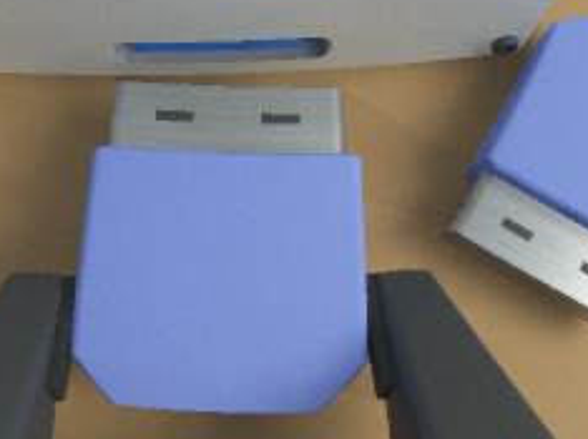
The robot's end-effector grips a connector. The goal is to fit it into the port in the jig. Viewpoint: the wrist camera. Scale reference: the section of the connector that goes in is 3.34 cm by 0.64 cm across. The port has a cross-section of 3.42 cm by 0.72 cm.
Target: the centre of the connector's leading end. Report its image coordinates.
(228, 93)
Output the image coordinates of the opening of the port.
(219, 52)
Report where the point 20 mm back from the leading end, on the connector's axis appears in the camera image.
(223, 224)
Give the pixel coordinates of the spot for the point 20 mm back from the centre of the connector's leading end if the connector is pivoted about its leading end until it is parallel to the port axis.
(230, 224)
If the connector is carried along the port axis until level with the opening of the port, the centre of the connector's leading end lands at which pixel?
(227, 51)
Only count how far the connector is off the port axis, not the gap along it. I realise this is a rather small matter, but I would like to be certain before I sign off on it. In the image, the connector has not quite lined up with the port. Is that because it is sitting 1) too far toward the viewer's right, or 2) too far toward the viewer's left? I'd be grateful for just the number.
1
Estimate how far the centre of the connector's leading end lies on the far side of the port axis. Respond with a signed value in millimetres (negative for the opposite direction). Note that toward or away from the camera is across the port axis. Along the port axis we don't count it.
-0.2
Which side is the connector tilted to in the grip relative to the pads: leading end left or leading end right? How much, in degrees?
3 deg right
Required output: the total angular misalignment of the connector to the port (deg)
3
